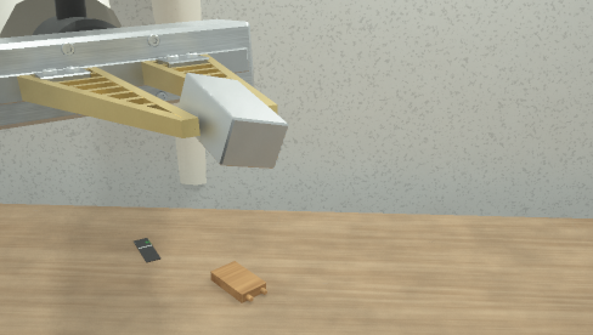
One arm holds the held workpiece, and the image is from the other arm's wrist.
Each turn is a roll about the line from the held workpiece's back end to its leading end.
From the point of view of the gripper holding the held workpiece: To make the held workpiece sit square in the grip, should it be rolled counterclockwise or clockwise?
clockwise
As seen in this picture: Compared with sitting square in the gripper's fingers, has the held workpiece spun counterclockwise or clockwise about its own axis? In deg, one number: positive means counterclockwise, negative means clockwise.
-16
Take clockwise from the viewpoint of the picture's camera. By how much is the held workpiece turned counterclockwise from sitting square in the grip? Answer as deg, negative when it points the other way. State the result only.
-16
